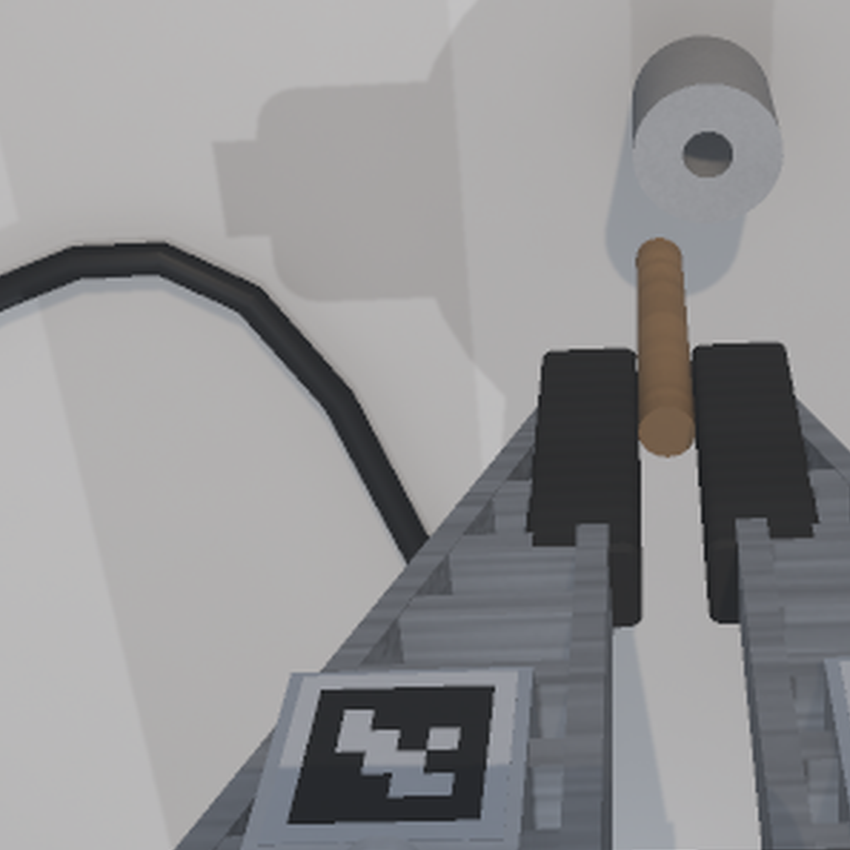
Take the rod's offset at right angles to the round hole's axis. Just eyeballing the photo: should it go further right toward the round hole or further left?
It should go further right.

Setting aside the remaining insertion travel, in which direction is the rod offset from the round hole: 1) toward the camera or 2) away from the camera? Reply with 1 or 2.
2

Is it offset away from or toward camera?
Away

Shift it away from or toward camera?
Toward
